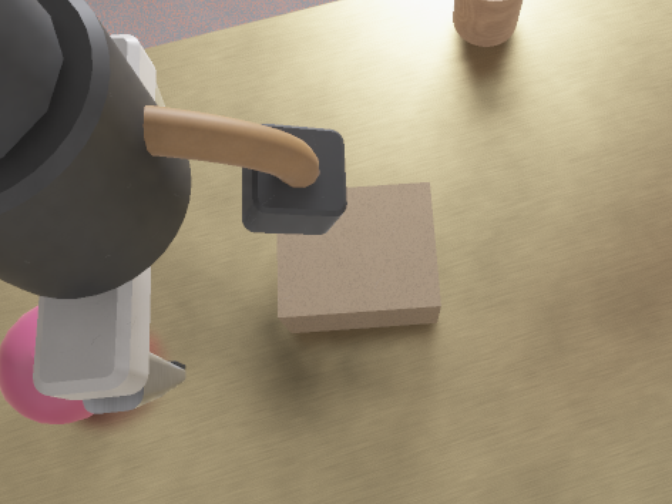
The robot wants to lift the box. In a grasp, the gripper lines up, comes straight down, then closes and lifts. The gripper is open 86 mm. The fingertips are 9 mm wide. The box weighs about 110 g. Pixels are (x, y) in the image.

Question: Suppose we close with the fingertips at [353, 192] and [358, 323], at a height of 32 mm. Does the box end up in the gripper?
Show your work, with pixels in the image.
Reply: Way in: clear.
The fingers overlap it by 26 mm from their tips.
Width at the pads: 77 mm
Once gripped, the pads press on it head-on.
Weight: about 110 g
Center of mass: [359, 259], 2 mm horizontally from the middle of where it's gripped
The pads can hold that.
Answer: Yes
